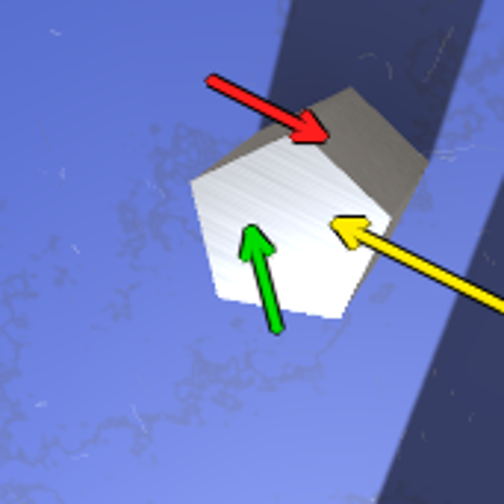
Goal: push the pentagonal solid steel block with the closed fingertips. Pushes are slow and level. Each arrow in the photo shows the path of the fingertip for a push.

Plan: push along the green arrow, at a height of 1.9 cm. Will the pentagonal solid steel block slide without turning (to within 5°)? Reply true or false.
false

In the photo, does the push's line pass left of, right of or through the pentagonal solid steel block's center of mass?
Left of it

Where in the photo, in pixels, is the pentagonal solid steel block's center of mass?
(316, 199)
